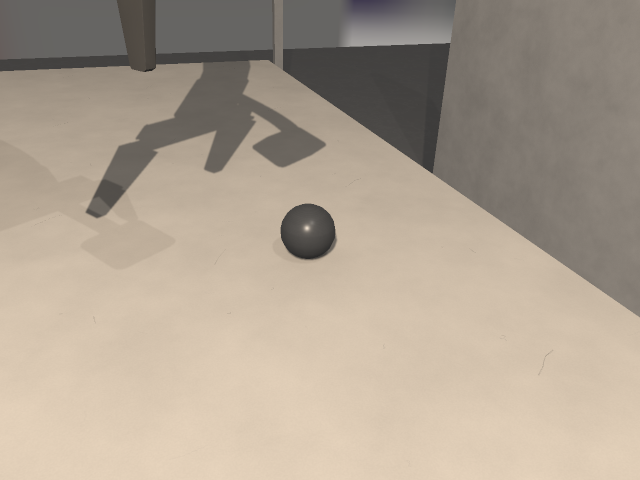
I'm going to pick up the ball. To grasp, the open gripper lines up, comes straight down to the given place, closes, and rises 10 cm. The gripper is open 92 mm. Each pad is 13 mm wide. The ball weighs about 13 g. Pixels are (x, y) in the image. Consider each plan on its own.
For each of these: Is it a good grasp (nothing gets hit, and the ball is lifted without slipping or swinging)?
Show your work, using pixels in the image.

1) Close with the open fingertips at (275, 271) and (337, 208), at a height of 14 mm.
Way in: clear.
The fingers overlap it by 21 mm from their tips.
Width at the pads: 34 mm
Once gripped, the pads press on it head-on.
Weight: about 13 g
Center of mass: (308, 231), 2 mm horizontally from the middle of where it's gripped
The pads can hold that.
Answer: Yes

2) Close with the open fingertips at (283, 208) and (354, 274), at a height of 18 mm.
Way in: clear.
The fingers overlap it by 16 mm from their tips.
Width at the pads: 33 mm
Once gripped, the pads press on it head-on.
Weight: about 13 g
Center of mass: (308, 231), 1 mm horizontally from the middle of where it's gripped
The pads can hold that.
Answer: Yes

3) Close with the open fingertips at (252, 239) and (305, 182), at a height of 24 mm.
Way in: clear.
Between the pads: nothing. They close 1 mm to the side of it.
Answer: No

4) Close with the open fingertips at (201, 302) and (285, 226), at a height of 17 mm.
Way in: a finger hits the ball at (292, 208).
Answer: No

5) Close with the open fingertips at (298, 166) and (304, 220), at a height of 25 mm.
Way in: a finger hits the ball at (308, 207).
Answer: No
